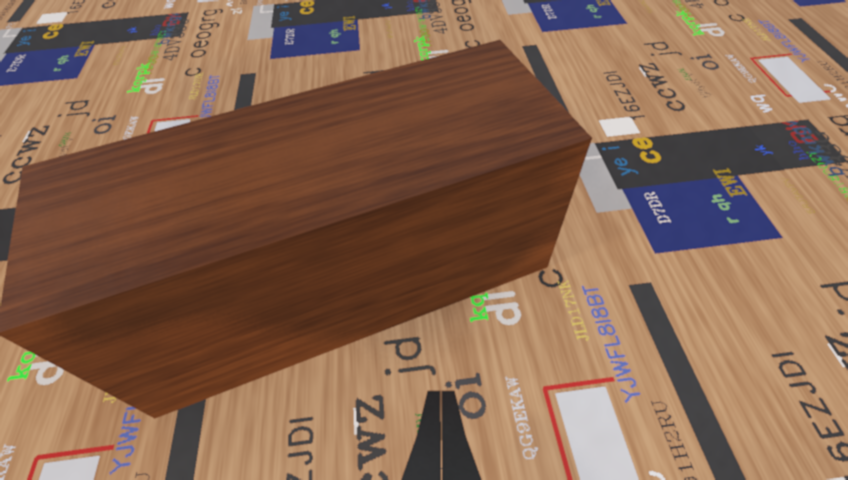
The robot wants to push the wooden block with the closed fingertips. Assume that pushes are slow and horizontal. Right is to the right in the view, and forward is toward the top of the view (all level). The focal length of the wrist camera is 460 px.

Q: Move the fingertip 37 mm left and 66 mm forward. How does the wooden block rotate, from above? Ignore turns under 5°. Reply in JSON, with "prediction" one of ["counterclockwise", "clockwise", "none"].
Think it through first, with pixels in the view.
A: The push goes from [441, 415] to [316, 195].
In the view, it goes mostly up.
The center of mass is at [330, 225]. Projected to the push's height, it's at [320, 196].
The push's line passes through the center of mass.
Pushing up, through the center of mass, slides it with almost no turn.
Answer: {"prediction": "none"}
